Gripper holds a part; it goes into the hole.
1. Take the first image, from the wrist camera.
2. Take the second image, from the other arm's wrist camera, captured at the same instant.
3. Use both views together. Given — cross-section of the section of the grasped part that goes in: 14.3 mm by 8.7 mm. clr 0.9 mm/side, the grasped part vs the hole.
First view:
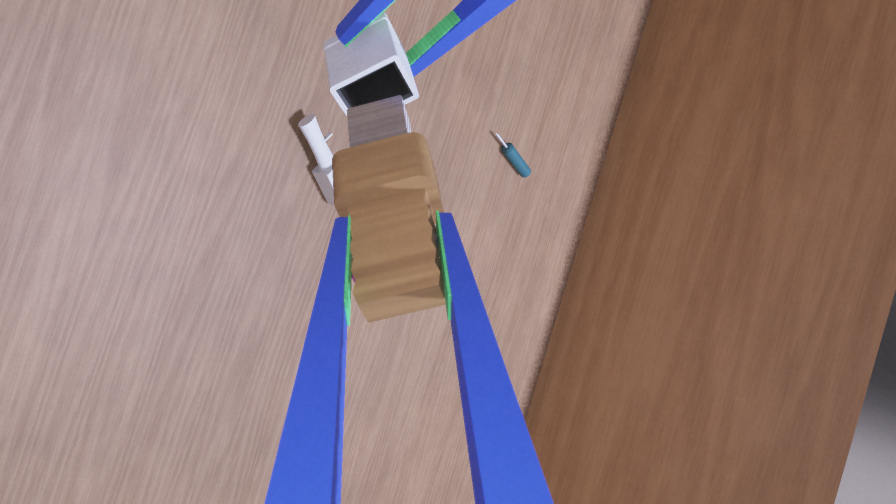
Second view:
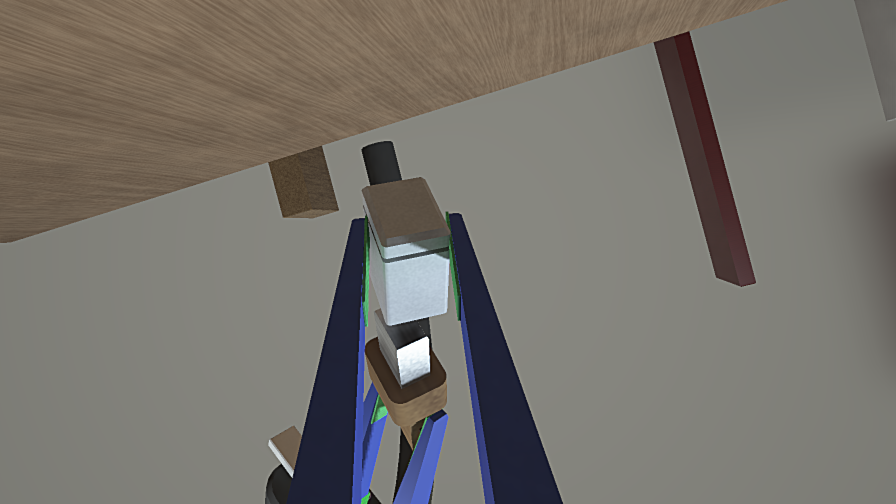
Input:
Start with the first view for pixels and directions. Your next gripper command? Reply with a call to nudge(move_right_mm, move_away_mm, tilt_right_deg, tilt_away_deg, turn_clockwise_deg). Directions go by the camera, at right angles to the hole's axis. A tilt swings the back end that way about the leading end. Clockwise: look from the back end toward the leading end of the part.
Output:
nudge(0.4, 1.7, 4, -5, -10)
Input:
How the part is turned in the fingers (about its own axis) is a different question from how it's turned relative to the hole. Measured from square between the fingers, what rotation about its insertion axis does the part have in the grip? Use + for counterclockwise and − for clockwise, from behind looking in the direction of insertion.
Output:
13°
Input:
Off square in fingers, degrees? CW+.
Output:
-13°
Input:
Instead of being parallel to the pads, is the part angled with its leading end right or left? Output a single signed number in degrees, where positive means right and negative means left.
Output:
-3
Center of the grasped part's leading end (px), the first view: [378, 114]
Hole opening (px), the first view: [375, 92]
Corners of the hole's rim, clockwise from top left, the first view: [339, 91], [393, 64], [409, 94], [358, 119]
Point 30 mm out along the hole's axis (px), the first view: [391, 160]
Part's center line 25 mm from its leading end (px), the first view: [387, 183]
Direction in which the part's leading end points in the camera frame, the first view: [-0.14, -0.78, 0.61]
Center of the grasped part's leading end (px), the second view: [400, 323]
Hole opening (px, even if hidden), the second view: [406, 288]
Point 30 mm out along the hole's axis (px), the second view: [407, 362]
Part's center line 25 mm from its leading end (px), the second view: [406, 372]
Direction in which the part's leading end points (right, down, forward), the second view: [-0.02, -0.64, -0.77]
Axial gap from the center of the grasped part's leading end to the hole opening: 12.6 mm
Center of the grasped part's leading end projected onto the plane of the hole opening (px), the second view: [399, 290]
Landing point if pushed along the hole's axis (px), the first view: [372, 87]
